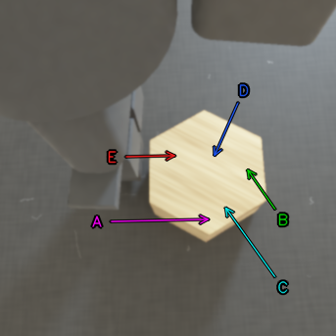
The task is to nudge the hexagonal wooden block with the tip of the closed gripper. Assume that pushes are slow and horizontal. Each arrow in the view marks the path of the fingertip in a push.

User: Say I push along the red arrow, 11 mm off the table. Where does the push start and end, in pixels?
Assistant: From (125, 156) to (174, 155)

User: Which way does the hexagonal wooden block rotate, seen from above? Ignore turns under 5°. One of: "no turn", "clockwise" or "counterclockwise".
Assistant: clockwise
